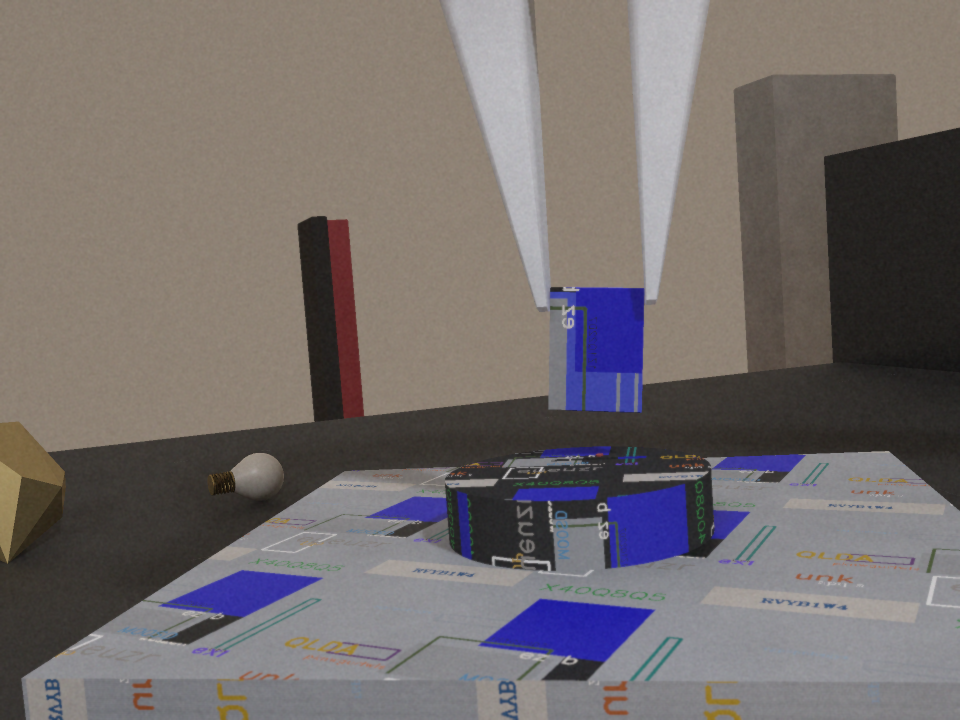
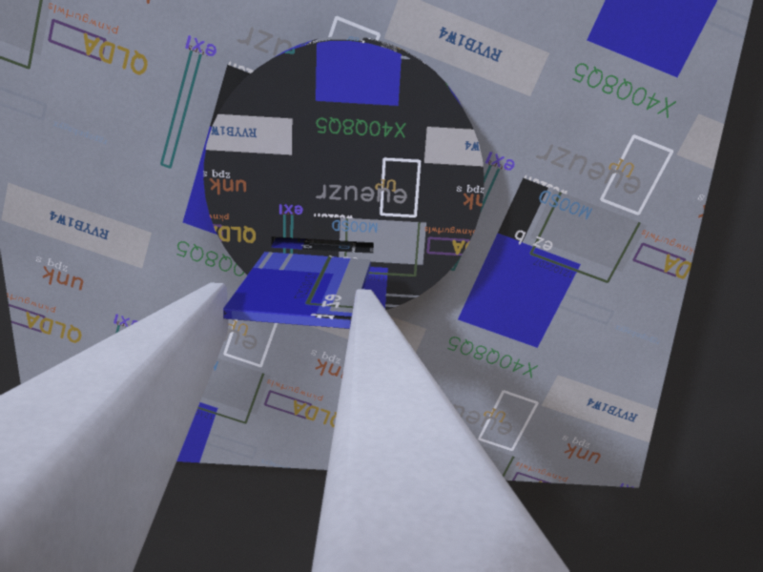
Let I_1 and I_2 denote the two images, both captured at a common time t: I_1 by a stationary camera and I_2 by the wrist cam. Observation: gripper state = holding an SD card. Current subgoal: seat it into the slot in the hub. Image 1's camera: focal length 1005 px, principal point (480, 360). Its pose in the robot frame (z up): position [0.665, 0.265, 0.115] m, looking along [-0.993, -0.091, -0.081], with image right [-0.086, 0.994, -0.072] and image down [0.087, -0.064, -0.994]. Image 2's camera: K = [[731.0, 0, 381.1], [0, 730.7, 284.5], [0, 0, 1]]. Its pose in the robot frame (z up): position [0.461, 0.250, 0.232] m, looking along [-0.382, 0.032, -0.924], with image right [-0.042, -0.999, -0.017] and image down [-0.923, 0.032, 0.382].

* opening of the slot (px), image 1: (598, 458)
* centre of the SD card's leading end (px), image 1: (594, 410)
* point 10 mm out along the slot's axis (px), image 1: (596, 420)
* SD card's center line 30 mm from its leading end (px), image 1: (597, 295)
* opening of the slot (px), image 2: (322, 244)
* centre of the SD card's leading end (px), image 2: (317, 259)
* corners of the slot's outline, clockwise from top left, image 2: (271, 236), (373, 242), (373, 253), (271, 247)
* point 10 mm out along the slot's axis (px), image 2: (318, 259)
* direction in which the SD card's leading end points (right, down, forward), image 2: [0.10, -0.37, 0.92]
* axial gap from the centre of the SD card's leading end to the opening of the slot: 12.8 mm
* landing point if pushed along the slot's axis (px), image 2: (322, 241)
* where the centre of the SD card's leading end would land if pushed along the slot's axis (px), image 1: (598, 459)
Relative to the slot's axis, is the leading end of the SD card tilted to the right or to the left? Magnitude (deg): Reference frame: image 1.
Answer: left, 4.6°
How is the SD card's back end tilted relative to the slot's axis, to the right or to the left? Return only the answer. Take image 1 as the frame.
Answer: right
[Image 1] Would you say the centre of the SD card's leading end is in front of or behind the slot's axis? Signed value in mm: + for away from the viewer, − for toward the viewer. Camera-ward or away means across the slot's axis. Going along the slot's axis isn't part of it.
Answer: -0.9
